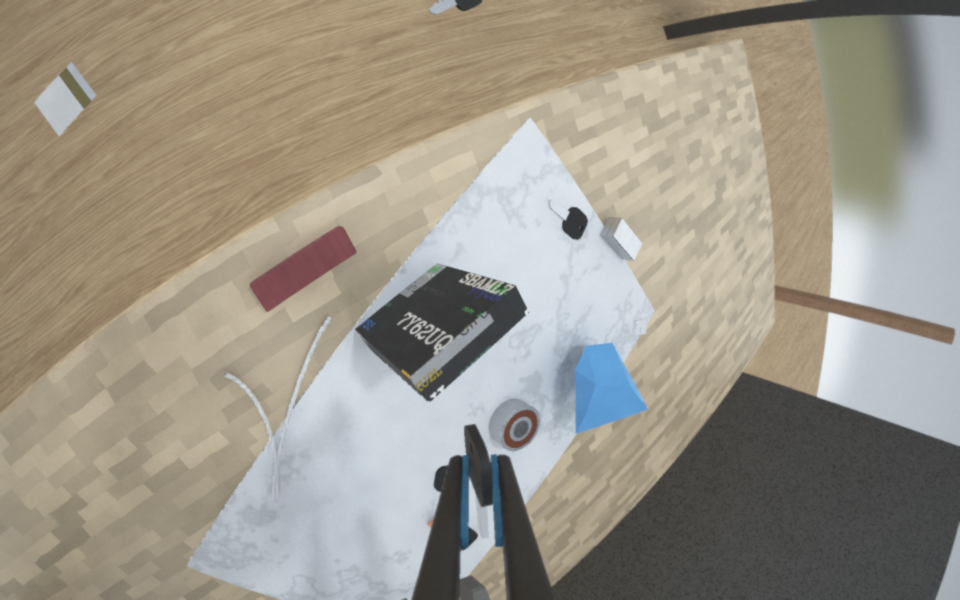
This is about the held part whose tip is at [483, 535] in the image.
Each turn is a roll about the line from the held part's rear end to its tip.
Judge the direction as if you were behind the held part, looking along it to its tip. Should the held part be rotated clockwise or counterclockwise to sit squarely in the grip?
clockwise
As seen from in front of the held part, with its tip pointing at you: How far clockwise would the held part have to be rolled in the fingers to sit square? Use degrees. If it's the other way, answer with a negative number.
-13
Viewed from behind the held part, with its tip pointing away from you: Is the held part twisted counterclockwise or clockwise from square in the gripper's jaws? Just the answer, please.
counterclockwise
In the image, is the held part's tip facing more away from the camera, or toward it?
away
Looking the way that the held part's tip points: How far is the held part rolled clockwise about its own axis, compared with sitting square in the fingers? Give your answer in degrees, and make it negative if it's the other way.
-13
